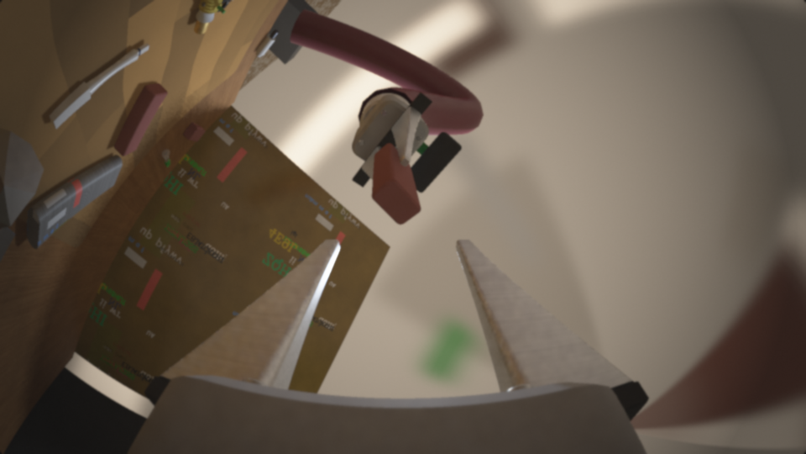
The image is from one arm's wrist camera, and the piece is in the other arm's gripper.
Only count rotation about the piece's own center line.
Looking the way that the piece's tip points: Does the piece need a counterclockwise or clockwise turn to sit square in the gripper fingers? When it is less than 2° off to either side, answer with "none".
Clockwise
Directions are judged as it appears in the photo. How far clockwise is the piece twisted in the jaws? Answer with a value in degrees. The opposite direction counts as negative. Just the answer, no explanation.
12.5
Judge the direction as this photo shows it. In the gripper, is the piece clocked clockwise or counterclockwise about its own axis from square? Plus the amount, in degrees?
Clockwise, 12.5°
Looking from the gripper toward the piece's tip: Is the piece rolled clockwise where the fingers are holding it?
No
